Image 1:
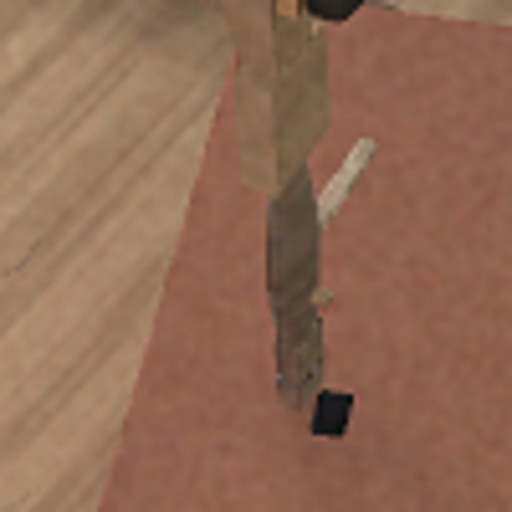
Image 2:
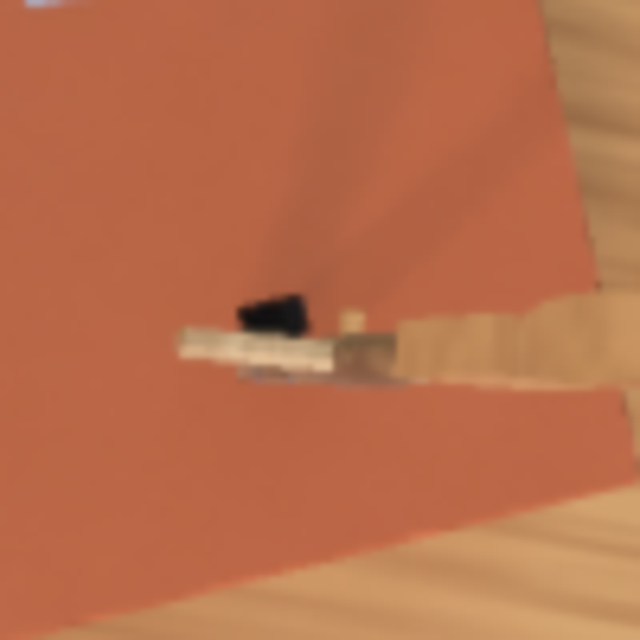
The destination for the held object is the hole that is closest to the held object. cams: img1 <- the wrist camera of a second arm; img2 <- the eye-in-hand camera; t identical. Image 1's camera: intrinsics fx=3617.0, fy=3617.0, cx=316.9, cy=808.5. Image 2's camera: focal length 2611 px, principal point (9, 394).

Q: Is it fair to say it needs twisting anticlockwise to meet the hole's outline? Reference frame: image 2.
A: Yes

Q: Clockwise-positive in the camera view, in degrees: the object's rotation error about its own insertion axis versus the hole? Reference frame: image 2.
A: 18°

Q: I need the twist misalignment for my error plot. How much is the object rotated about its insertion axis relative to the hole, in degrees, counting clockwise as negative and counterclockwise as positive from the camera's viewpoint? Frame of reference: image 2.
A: -18°

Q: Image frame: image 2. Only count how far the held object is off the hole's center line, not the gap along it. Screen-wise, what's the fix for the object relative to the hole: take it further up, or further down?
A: Take it further up on the screen.

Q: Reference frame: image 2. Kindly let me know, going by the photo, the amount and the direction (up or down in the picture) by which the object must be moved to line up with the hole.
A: Up, 3 mm

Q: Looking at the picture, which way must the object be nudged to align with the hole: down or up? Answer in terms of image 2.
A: Up

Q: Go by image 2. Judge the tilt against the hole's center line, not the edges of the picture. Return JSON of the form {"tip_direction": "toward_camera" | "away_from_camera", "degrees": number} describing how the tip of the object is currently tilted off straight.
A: {"tip_direction": "toward_camera", "degrees": 3}

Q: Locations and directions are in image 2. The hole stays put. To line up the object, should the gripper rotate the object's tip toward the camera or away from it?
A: Rotate the tip 3° away from the camera.

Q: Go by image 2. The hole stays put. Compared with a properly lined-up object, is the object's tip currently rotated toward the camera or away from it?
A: The tip is rotated 3° toward the camera.

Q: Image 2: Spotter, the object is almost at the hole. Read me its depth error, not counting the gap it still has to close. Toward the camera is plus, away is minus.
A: +1 mm
